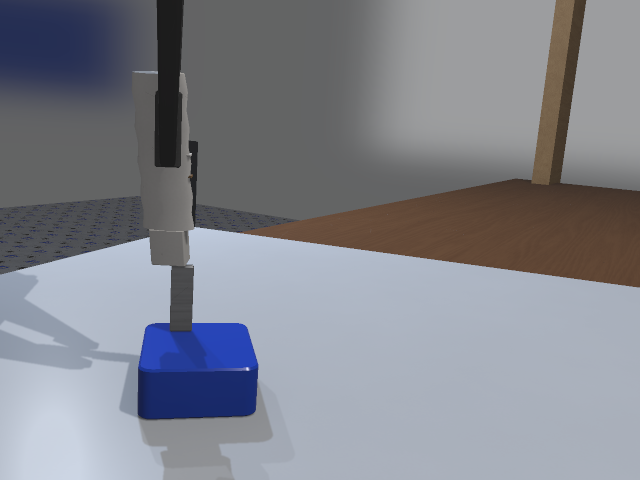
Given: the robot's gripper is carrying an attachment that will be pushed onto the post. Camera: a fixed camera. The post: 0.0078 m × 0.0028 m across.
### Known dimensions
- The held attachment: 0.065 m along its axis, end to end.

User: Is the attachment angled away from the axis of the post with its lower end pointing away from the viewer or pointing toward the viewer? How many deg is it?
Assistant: 11° away

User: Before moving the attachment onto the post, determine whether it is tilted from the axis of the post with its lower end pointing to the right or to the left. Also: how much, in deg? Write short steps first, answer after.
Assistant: Lower end at [170, 261]
30 mm back along its center line: [165, 180]
If it were straight, that would be at [173, 177]
The difference has a component of 7.4 px to the left
At about 3.04 px/mm, that's 7.4 / 3.04 = 2.4 mm
Its back end leans asin(2.4 / 30) = 5° that way, so its lower end points to the right
Answer: 5° right

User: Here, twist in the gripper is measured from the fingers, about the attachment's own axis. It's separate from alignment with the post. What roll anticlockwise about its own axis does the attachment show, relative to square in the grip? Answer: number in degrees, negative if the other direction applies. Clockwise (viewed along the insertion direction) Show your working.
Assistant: Across its lower end, its midline runs from [154, 260] to [187, 262]
Square in the fingers, that would run from [153, 262] to [188, 260]
So it's rolled about 16° clockwise
Answer: -16

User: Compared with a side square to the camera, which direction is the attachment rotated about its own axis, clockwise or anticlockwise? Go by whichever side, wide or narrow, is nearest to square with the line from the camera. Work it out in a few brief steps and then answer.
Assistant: Across its lower end, its midline runs from [154, 260] to [187, 262]
Square to the camera, that would run from [153, 263] to [188, 260]
So it's rolled about 18° clockwise
Answer: Clockwise

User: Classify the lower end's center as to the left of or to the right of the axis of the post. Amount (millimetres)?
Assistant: 4.1 mm left

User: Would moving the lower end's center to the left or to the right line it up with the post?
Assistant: Right

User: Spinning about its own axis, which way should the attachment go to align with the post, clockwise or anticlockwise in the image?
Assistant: It should go anticlockwise.

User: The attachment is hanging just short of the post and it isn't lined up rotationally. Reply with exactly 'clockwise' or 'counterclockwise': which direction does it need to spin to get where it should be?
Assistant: counterclockwise
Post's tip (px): [182, 264]
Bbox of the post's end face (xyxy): [172, 264, 192, 265]
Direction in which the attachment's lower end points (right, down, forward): [-0.03, 0.93, 0.38]
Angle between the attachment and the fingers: 12°

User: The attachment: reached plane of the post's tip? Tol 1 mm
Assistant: Yes
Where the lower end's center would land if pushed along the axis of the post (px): [170, 264]
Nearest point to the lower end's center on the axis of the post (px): [182, 262]
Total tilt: 12°
